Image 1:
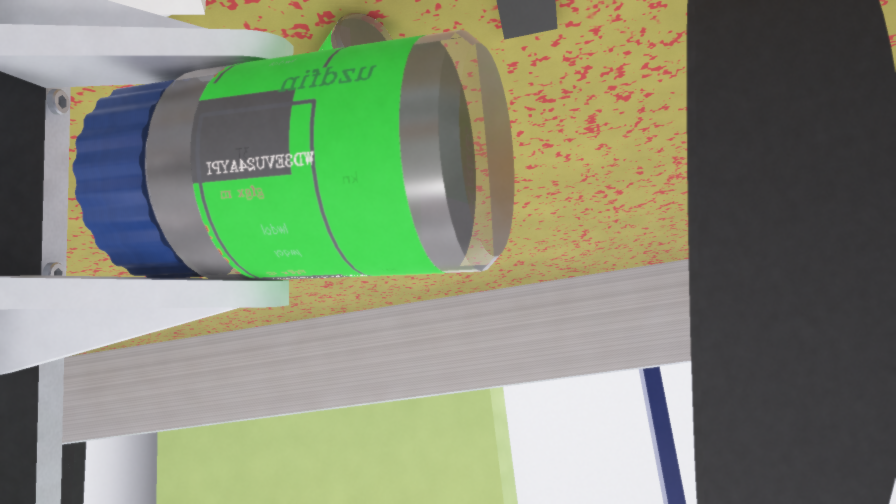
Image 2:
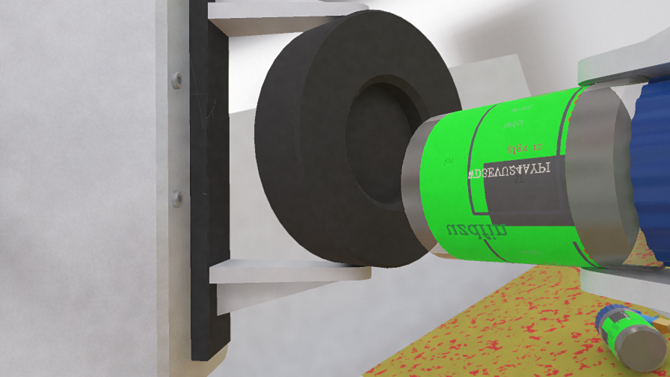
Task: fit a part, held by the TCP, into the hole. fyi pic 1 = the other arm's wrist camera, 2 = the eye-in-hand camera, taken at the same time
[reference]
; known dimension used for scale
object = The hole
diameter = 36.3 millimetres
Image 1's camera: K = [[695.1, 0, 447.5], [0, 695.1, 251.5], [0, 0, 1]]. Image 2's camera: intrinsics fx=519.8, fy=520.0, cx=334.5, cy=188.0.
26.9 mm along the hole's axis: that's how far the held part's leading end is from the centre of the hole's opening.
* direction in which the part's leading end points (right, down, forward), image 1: [0.95, -0.05, -0.31]
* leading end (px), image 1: x=490, y=151
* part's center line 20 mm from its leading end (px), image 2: x=520, y=181
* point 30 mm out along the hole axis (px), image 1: x=498, y=249
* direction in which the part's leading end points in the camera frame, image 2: [-0.65, 0.05, 0.76]

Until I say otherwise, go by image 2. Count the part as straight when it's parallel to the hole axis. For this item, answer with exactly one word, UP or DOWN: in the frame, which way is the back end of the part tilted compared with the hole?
UP

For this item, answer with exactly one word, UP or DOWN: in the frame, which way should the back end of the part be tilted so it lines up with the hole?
DOWN
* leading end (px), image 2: x=443, y=187
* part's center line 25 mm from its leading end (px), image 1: x=332, y=166
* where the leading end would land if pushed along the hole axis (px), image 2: x=362, y=189
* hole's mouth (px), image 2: x=394, y=142
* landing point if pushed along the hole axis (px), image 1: x=691, y=137
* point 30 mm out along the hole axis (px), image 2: x=485, y=132

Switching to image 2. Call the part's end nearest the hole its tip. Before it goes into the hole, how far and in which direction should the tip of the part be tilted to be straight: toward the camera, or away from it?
2.2° toward the camera

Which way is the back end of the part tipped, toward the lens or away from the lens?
Toward the lens
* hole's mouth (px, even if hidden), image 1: x=695, y=246

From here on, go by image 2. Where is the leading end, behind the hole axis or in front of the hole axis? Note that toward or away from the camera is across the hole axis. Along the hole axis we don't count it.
in front
